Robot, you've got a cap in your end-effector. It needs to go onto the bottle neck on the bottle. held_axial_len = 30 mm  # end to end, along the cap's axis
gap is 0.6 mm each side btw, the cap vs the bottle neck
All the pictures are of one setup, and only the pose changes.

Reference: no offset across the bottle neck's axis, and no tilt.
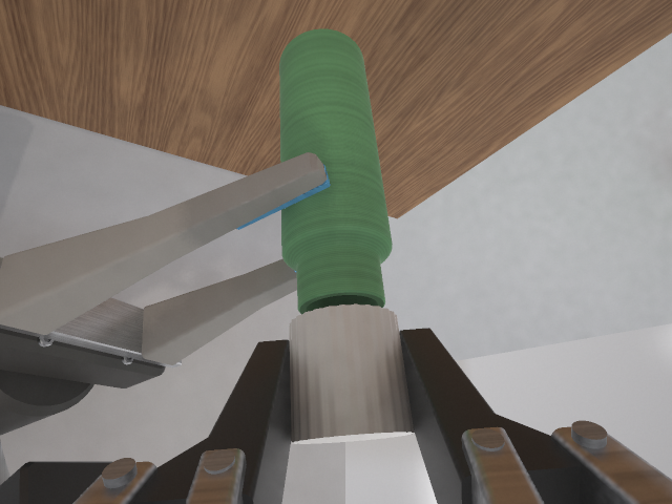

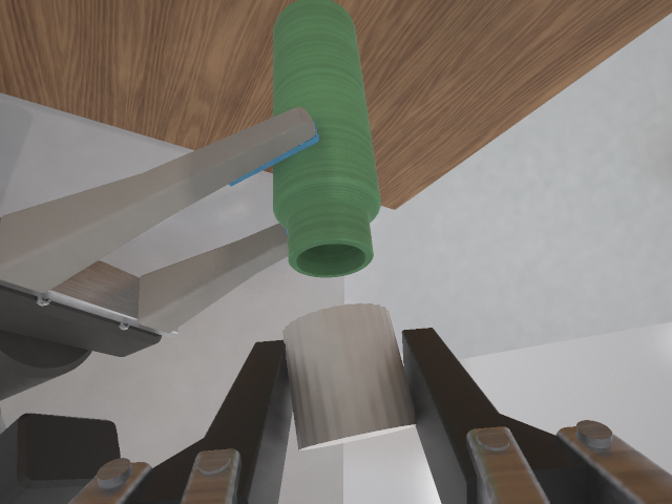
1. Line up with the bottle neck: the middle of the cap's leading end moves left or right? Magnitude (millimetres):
0.1 mm left
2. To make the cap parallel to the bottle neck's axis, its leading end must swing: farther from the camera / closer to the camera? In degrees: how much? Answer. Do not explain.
0.4° farther
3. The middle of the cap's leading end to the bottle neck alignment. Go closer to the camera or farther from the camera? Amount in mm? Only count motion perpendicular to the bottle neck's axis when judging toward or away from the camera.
3.4 mm closer
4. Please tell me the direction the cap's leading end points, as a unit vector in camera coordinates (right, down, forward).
[-0.19, -0.87, 0.45]
